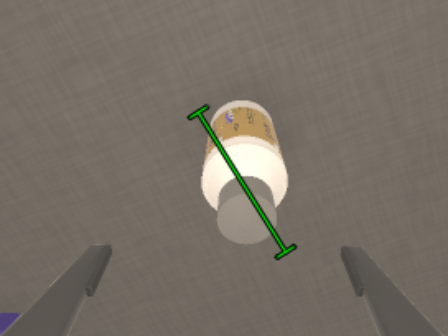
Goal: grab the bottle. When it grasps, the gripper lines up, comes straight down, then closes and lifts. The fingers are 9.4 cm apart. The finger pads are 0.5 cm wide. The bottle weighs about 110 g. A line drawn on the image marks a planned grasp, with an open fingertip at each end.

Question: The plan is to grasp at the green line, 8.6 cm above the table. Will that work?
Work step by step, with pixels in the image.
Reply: Open fingertips: (198, 112) and (285, 251)
Way in: clear.
The fingers overlap it by 1.9 cm from their tips.
Width at the pads: 2.8 cm
Once gripped, the pads press on it about 15° from head-on.
Weight: about 110 g
Center of mass: (243, 158), 0.2 cm horizontally from the middle of where it's gripped
The pads can hold that.
Answer: Yes
